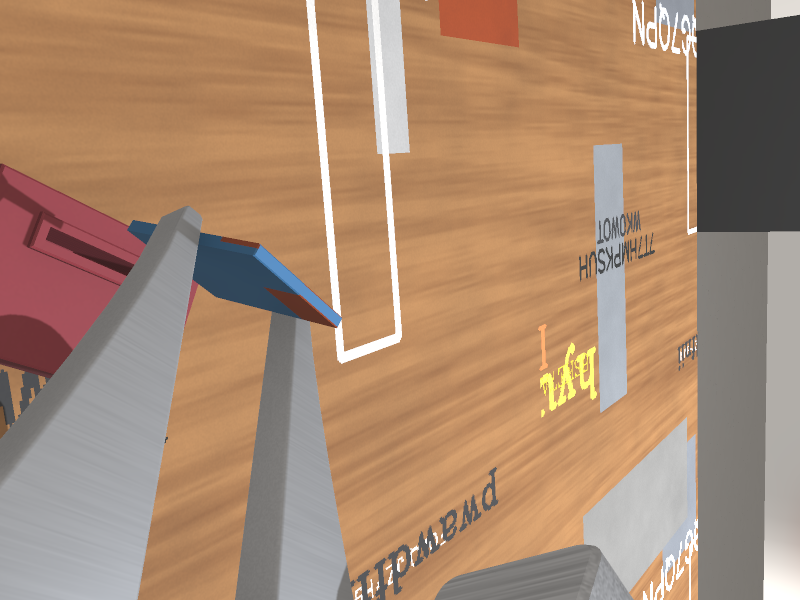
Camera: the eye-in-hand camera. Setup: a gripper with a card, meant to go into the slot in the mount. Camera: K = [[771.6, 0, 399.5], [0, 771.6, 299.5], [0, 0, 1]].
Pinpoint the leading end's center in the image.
(176, 260)

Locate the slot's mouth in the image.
(103, 258)

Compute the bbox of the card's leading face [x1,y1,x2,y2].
[126, 219, 220, 297]

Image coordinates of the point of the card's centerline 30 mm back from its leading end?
(292, 287)

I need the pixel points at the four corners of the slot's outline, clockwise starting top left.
(50, 226), (154, 273), (150, 286), (45, 240)

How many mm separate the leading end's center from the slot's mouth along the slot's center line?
23.4 mm

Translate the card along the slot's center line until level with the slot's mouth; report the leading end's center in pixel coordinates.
(104, 258)

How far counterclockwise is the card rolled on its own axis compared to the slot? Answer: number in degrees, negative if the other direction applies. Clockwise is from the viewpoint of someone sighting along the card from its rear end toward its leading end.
-9.4

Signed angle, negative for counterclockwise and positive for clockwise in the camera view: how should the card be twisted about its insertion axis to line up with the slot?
-9.4°

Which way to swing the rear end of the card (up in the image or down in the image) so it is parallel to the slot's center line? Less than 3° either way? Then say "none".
Up

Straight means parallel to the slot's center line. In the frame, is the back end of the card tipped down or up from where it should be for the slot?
down

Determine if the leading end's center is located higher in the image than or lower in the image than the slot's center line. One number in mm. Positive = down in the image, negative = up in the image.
0.0

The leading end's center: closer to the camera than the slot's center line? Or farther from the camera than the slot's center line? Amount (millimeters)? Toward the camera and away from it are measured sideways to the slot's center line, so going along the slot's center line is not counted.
Farther, 0.1 mm
